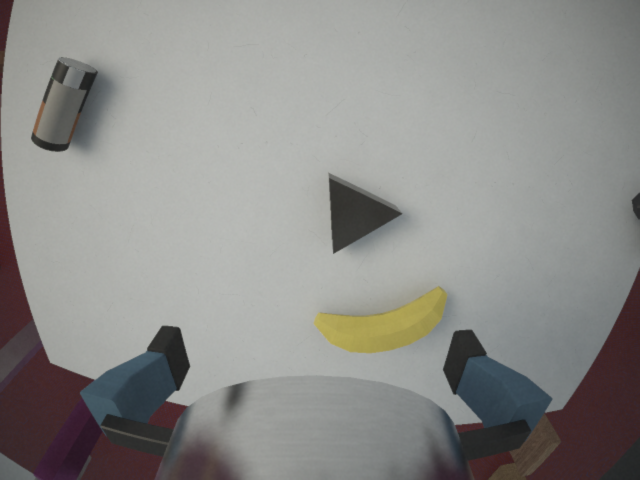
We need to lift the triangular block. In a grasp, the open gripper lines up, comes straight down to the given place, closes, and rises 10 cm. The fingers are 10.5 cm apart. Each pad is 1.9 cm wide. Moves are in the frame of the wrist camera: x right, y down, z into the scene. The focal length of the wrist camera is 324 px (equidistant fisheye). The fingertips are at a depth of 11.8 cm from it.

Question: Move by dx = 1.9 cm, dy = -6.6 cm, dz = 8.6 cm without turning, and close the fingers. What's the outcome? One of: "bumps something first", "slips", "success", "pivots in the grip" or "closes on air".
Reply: success

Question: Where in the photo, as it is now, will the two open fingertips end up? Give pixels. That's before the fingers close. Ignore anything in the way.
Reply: (265, 204) and (426, 208)
